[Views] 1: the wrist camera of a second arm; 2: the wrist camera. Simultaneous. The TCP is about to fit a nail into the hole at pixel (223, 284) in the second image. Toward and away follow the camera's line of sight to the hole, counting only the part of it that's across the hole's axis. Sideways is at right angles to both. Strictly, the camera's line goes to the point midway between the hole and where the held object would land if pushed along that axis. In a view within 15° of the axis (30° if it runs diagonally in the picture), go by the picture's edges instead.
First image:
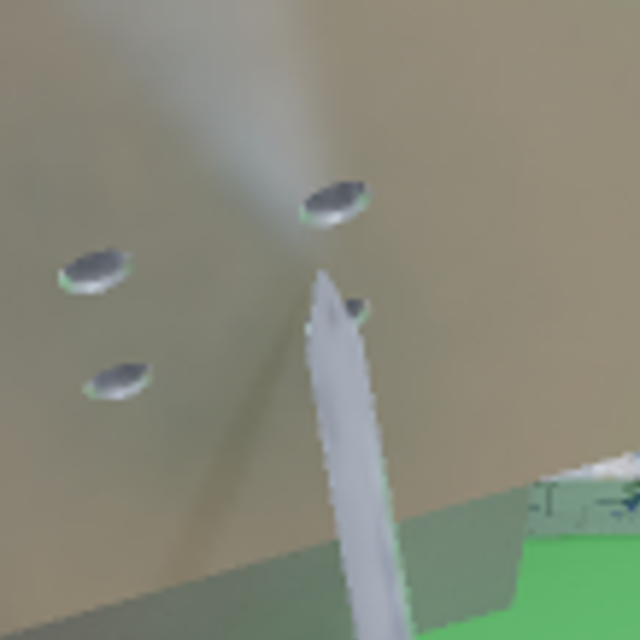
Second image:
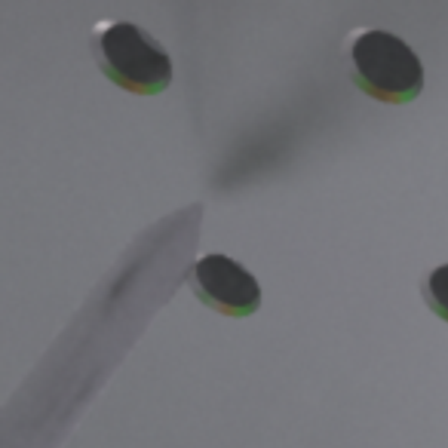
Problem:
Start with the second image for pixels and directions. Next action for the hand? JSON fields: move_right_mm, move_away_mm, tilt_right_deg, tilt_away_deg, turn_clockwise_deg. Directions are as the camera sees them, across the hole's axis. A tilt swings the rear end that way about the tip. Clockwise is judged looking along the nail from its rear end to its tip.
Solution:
{"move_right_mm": 5.4, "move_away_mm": 6.7, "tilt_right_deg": -5, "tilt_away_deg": 6, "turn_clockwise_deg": 0}
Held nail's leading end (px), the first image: [321, 271]
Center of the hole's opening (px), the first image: [335, 204]
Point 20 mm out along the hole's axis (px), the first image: [406, 414]
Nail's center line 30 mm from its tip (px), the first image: [377, 592]
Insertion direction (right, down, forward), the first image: [-0.27, -0.92, 0.27]
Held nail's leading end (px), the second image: [200, 204]
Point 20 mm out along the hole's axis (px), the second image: [91, 424]
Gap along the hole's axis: 1.2 mm
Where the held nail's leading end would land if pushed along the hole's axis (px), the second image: [207, 196]
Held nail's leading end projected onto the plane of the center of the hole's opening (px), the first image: [317, 259]
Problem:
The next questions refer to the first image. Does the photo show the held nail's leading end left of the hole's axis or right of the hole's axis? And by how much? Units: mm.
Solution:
Left, 3.0 mm
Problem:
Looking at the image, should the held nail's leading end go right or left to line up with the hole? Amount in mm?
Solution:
Right, 3.0 mm
